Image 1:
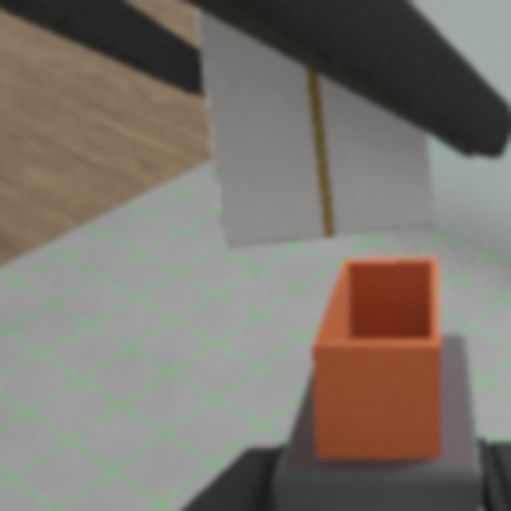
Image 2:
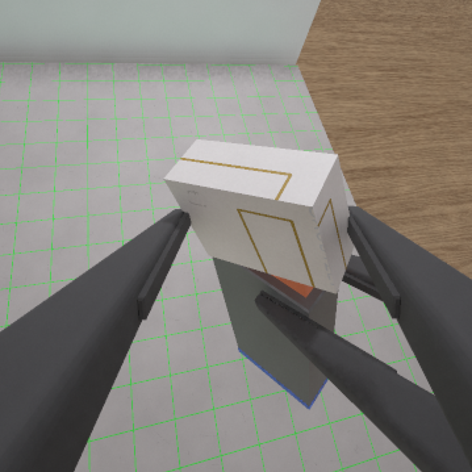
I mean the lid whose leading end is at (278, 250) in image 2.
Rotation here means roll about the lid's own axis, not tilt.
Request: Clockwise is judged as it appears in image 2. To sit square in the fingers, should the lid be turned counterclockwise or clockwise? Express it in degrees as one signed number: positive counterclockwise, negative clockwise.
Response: 27
